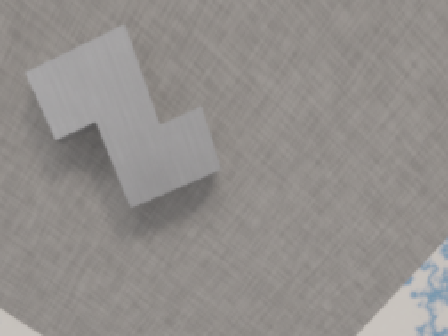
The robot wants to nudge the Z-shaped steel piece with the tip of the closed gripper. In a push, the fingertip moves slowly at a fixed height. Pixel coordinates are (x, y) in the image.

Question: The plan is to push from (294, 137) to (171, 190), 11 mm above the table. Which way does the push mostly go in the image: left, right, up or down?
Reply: left

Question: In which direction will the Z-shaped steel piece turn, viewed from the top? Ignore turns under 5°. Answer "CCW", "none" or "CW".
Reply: CW
